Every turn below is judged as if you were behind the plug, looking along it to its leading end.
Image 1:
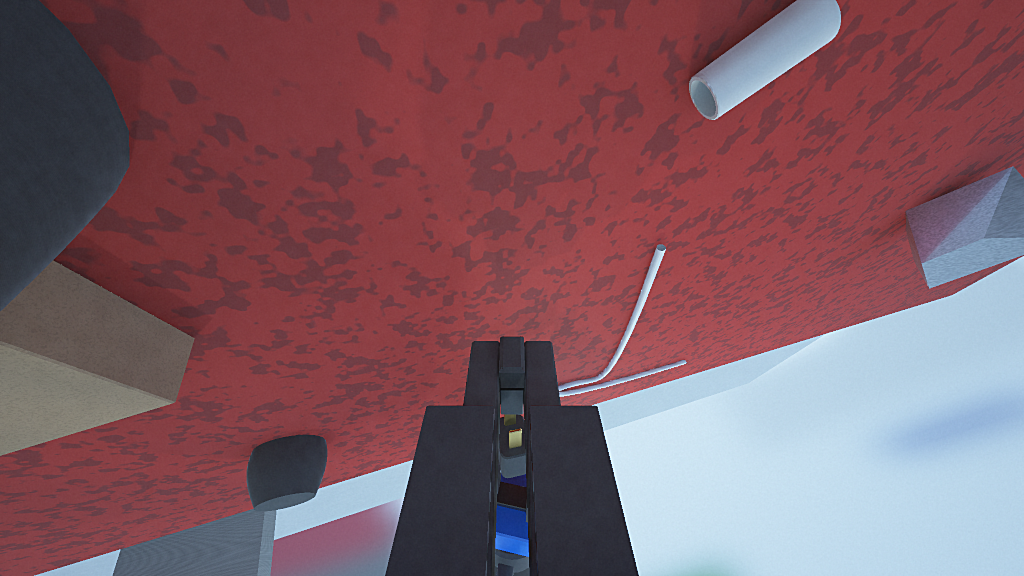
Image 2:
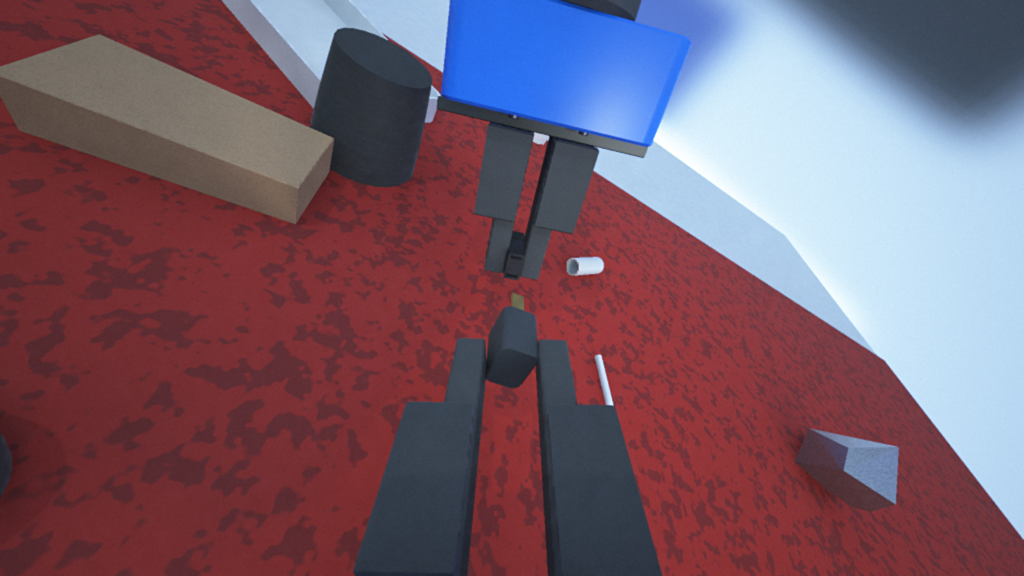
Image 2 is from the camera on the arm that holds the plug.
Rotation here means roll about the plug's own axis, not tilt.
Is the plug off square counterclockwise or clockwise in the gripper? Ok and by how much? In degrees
clockwise, 24°
